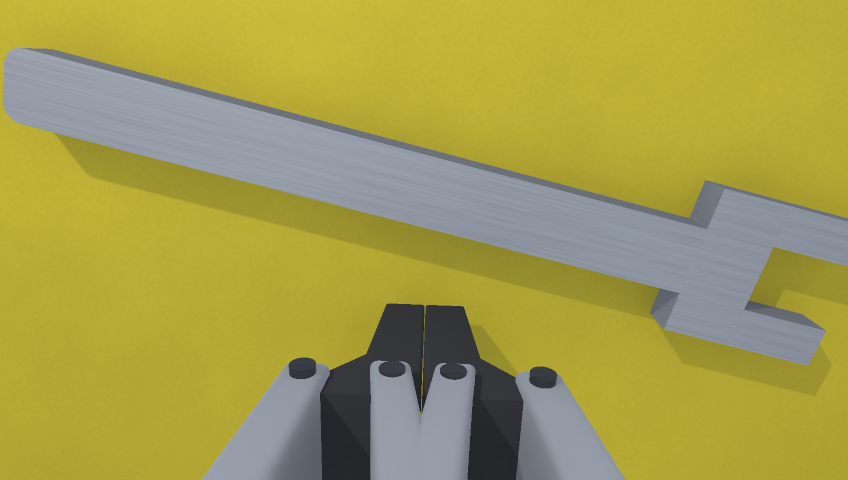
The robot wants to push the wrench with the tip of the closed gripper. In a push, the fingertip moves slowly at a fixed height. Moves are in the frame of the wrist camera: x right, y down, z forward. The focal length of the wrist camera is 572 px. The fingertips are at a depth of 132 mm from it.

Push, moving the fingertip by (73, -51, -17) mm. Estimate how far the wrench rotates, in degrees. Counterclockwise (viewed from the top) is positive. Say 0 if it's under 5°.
27

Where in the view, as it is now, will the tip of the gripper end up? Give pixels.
(790, 105)
